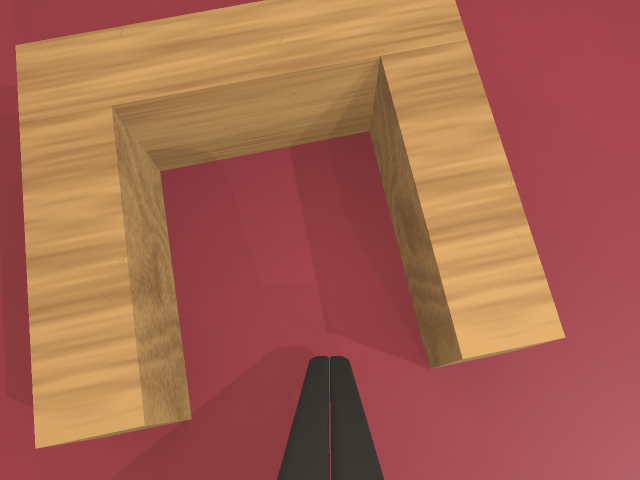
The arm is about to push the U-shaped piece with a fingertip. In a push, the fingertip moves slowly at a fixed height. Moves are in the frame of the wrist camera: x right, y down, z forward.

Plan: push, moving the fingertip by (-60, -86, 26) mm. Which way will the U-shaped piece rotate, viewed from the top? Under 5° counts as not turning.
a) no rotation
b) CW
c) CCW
b

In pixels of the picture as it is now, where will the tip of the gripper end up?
(107, 27)

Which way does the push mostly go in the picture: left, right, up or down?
up

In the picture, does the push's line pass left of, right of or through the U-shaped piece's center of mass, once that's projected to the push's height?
Left of it
